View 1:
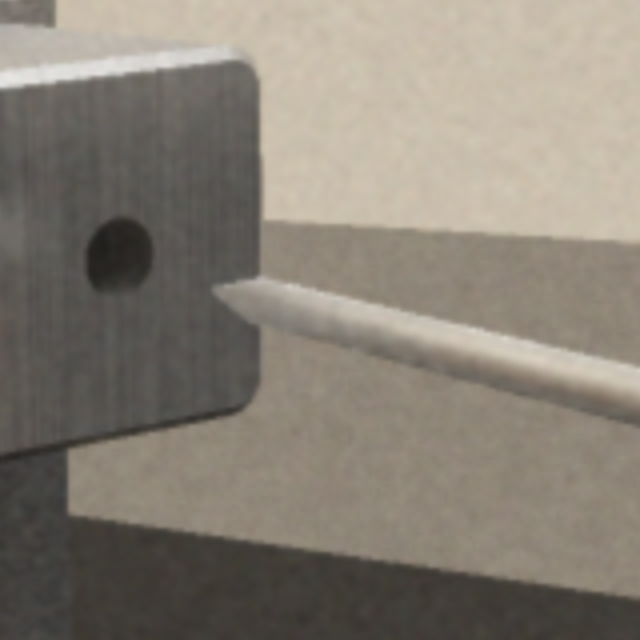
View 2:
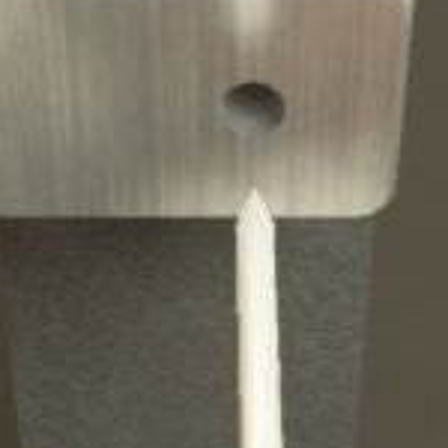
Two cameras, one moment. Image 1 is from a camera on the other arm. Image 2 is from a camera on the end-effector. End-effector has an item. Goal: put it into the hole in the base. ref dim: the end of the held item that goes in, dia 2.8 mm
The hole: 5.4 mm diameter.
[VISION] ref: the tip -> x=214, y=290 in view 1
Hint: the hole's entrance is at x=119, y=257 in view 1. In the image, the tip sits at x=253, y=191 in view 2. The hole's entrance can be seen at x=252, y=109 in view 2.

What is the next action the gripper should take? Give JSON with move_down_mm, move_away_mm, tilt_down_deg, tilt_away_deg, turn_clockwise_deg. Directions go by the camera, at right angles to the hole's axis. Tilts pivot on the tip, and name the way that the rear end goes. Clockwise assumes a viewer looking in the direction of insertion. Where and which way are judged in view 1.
{"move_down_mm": -0.5, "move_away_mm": -0.1, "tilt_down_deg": 0, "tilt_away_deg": 0, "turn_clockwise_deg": 0}
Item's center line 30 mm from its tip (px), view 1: x=596, y=386
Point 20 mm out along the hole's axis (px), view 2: x=257, y=272
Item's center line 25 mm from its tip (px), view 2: x=260, y=426
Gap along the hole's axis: 10 mm
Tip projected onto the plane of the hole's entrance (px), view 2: x=251, y=114
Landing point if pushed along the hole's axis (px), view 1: x=118, y=265
